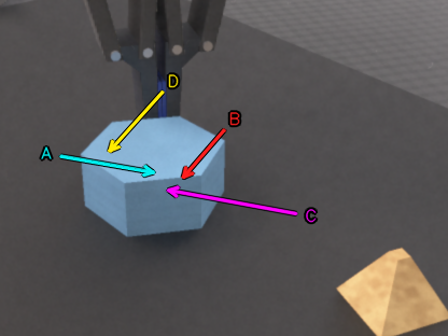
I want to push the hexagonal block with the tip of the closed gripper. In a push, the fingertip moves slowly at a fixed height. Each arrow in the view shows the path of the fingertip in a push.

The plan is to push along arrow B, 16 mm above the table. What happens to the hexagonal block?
It slides, and turns clockwise by about 30° (seen from above).
